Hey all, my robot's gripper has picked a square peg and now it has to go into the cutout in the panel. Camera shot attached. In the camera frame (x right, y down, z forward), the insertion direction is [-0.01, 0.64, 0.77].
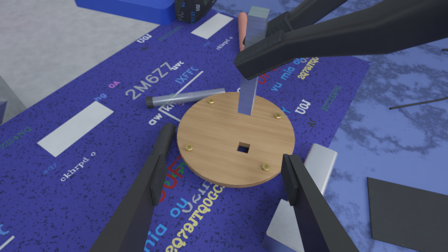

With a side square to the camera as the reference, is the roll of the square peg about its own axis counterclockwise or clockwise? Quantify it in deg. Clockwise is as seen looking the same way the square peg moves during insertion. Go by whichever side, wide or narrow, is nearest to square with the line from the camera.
Can't tell exactly from this view: probably between 18° clockwise and 11° counterclockwise. A closer look or another angle would help.

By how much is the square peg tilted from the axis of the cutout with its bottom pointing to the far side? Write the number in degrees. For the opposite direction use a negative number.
+2

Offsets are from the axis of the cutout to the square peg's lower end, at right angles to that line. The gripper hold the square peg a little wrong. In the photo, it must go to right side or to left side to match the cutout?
Right side

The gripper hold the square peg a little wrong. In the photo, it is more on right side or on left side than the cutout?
Left side

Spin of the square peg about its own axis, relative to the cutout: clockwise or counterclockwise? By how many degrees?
Can't tell exactly from this view: somewhere between 13° clockwise and 15° counterclockwise. A closer look or another angle would help.

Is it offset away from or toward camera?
Toward
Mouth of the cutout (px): [243, 147]
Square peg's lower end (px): [245, 109]
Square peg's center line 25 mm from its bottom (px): [249, 79]
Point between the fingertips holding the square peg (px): [246, 57]
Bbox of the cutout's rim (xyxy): [236, 141, 250, 153]
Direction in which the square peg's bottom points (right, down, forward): [-0.03, 0.62, 0.79]
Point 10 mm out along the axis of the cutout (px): [244, 139]
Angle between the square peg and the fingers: 48°
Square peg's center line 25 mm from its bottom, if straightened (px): [248, 78]
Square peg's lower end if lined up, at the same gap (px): [248, 100]
